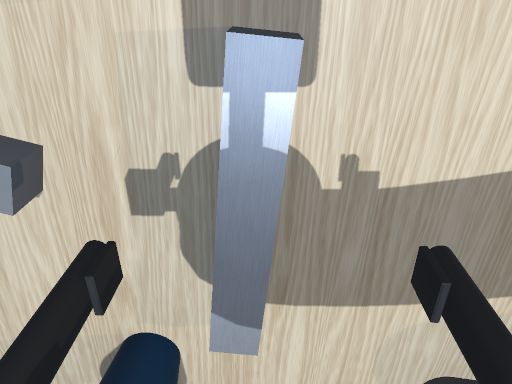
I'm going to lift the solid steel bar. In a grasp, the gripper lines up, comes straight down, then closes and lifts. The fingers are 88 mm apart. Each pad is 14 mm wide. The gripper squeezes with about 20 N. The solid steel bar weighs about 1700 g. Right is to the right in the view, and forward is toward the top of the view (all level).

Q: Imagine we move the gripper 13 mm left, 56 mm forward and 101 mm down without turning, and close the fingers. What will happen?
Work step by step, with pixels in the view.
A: Open fingertips: (147, 30) and (334, 30)
Their height above the table: 14 mm
Way in: clear.
The fingers overlap it by 18 mm from their tips.
Width at the pads: 33 mm
Once gripped, the pads press on it head-on.
Weight: about 1700 g
Center of mass: (247, 216), 100 mm horizontally from the middle of where it's gripped
That's more twist than the pads can resist.
Answer: It swings in the fingers, since they grip too far from its center of mass.

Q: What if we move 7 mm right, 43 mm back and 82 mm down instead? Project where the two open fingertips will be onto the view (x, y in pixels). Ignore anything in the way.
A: (198, 227) and (359, 230)

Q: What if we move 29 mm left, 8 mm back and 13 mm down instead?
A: (54, 253) and (309, 257)

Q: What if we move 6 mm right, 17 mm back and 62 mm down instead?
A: (184, 205) and (373, 207)
